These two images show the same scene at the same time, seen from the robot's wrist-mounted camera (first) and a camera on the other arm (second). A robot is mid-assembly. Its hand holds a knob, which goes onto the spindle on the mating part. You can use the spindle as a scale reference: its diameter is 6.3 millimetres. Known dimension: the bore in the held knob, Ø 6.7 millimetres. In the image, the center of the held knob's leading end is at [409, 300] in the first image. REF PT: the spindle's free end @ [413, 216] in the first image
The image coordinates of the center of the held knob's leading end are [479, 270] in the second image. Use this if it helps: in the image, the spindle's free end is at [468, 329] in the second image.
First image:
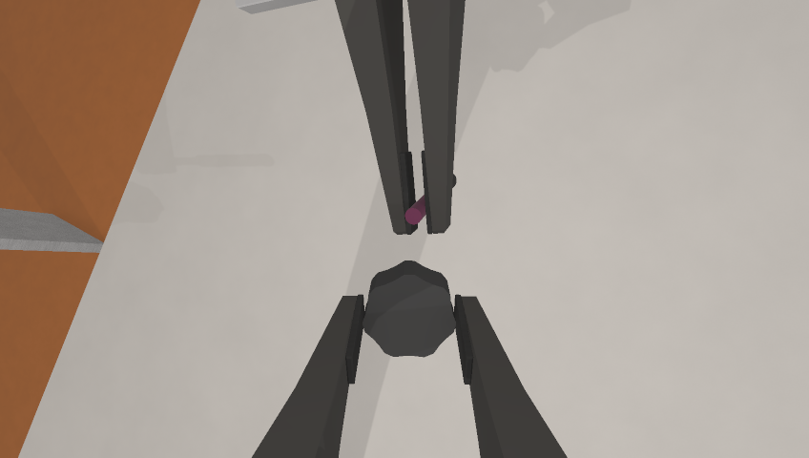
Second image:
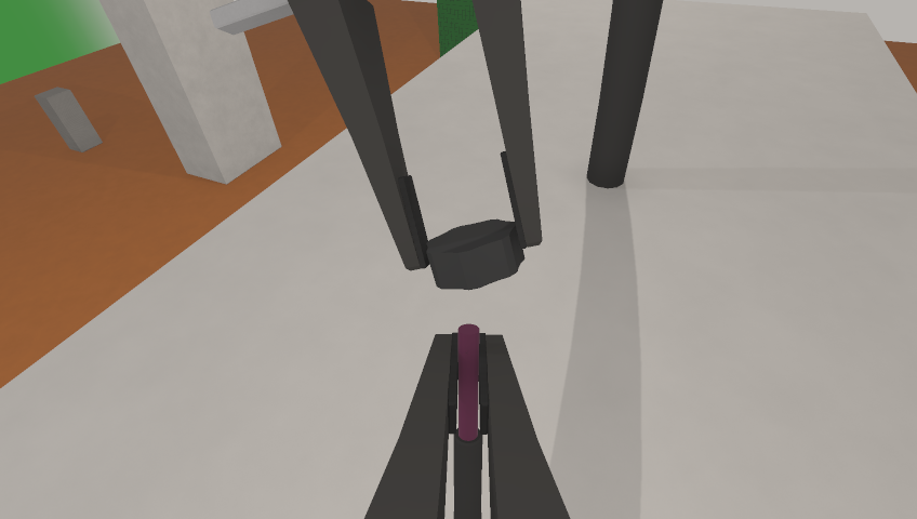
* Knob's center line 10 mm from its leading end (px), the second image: [472, 244]
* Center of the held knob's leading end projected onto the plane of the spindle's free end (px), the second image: [478, 284]
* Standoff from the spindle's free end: 6 mm
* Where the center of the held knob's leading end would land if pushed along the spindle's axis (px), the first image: [412, 294]
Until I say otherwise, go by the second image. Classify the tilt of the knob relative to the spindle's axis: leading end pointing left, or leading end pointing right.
Right
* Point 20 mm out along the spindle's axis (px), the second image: [469, 266]
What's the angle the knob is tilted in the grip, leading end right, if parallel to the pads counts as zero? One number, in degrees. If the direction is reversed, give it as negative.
0
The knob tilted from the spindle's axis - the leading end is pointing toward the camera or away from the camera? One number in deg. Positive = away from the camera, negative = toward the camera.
-2
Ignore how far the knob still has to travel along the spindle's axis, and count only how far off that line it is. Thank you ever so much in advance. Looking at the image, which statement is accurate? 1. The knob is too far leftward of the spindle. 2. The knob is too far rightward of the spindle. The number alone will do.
2
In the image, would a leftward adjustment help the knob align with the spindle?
Yes
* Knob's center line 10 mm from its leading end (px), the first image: [409, 313]
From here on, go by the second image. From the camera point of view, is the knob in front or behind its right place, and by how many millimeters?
Behind, 32 mm
